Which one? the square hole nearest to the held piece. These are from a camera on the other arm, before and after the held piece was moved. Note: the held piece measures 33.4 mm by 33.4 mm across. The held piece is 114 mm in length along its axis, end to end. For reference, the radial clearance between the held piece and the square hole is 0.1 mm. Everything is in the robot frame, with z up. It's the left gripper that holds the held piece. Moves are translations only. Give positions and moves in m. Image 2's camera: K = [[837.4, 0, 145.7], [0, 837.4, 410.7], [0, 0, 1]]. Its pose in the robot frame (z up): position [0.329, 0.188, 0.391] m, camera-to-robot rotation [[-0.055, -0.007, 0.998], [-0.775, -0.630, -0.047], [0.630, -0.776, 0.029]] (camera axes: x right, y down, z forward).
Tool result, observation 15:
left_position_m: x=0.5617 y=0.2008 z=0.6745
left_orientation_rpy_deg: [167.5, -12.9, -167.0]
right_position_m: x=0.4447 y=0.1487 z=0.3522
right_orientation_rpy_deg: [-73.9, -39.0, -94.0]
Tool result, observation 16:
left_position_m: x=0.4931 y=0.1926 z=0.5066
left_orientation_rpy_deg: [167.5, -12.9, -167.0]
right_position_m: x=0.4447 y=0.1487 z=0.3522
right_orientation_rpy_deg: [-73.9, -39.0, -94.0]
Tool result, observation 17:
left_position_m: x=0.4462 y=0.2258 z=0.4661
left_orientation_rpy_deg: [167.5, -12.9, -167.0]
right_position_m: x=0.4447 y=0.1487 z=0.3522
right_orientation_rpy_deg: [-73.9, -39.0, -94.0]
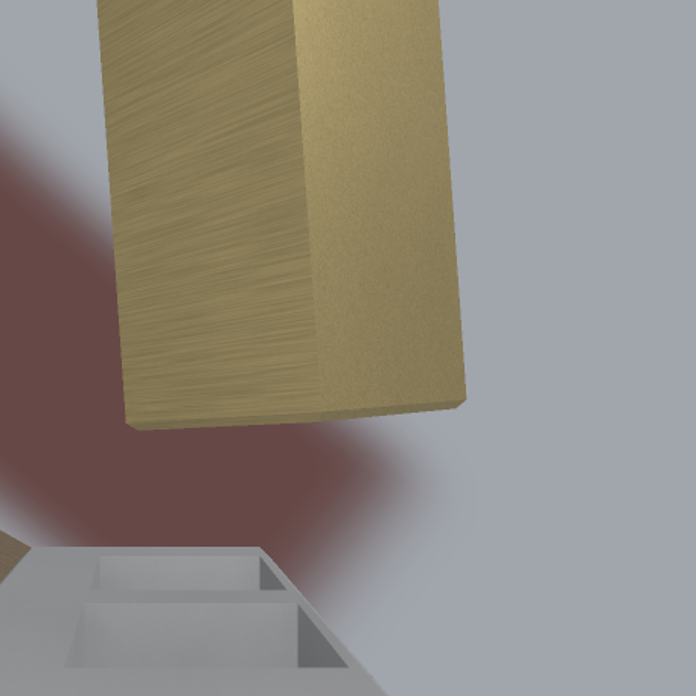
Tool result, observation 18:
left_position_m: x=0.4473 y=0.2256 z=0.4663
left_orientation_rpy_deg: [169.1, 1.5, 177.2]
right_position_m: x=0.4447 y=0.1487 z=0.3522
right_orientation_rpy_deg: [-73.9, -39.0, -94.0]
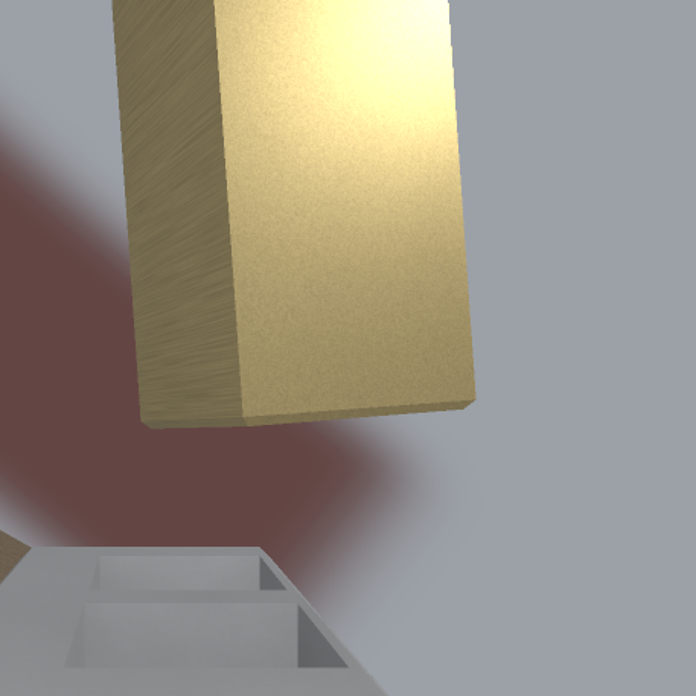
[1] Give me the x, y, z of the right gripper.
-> x=0.4447 y=0.1487 z=0.3522
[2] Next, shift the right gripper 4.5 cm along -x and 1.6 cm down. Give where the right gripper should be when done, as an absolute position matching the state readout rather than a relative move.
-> x=0.3997 y=0.1487 z=0.3362
